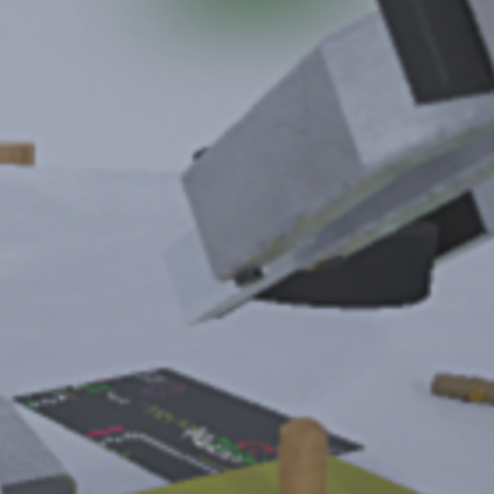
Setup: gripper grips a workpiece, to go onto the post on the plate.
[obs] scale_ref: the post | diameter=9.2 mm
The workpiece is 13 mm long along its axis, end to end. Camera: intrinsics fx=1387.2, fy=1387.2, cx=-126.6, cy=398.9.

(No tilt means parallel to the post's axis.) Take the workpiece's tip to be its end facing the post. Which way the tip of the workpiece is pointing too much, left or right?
It points too much to the left.

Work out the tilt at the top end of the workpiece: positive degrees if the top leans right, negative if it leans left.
+4°

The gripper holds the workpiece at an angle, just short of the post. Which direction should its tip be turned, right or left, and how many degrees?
Right, 4 degrees

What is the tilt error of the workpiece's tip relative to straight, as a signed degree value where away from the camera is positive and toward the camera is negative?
-4°

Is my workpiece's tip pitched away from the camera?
No.

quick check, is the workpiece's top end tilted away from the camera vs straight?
yes
